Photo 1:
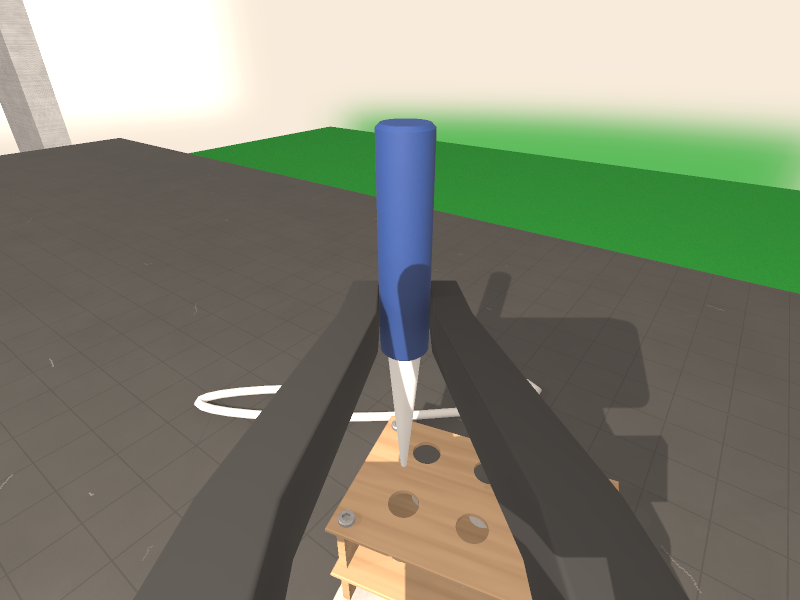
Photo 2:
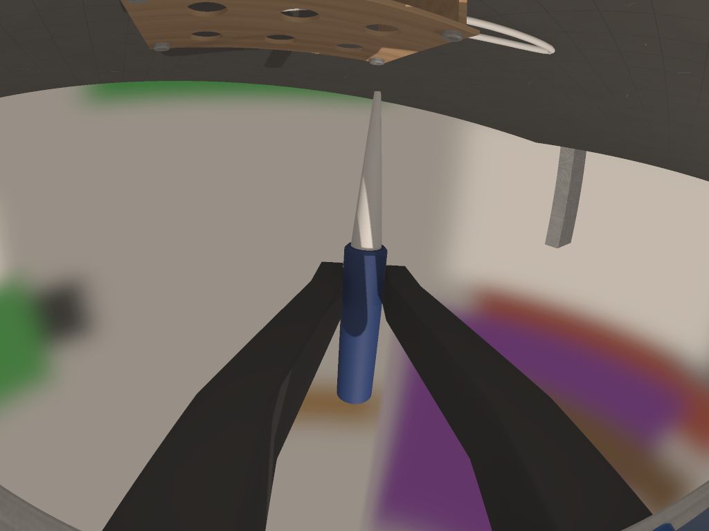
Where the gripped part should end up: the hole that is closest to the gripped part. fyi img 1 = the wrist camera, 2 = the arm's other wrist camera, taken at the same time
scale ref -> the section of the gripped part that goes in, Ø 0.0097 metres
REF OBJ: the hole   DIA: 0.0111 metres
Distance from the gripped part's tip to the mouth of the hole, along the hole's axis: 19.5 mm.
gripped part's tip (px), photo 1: (403, 464)
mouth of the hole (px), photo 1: (403, 503)
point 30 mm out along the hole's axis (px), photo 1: (403, 443)
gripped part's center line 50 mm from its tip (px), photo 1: (404, 341)
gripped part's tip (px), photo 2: (377, 91)
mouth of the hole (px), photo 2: (381, 30)
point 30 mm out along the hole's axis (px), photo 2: (375, 125)
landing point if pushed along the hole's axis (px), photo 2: (381, 31)
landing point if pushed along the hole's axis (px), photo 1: (403, 502)
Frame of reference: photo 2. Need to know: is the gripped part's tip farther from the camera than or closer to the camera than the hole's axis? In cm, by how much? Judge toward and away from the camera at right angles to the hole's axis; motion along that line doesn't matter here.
farther, 0.1 cm
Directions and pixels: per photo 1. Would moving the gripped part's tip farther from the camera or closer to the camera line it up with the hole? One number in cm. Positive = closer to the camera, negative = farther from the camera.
0.1
